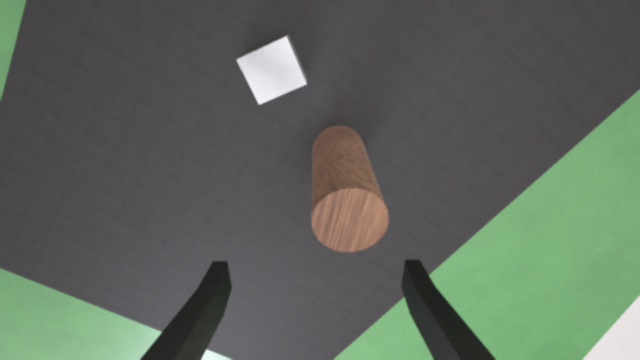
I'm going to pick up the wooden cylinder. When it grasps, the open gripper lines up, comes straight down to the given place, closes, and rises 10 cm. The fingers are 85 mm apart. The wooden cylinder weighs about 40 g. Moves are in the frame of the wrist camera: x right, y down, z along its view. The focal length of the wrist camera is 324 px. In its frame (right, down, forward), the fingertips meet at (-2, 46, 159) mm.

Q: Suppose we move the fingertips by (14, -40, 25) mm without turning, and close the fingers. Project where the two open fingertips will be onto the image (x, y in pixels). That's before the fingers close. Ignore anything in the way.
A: (267, 192) and (416, 191)

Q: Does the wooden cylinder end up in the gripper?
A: Yes

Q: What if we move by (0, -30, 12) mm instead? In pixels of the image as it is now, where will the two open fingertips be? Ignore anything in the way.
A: (236, 212) and (397, 211)

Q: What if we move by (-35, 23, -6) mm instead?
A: (151, 328) and (331, 326)

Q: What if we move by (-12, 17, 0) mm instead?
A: (204, 310) and (377, 308)

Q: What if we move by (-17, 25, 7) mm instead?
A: (200, 319) and (366, 317)

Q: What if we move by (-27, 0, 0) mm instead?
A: (175, 275) and (348, 273)

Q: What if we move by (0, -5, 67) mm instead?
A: (256, 240) and (378, 239)

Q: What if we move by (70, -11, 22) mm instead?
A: (365, 244) and (517, 243)

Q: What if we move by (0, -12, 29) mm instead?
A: (243, 239) and (390, 238)
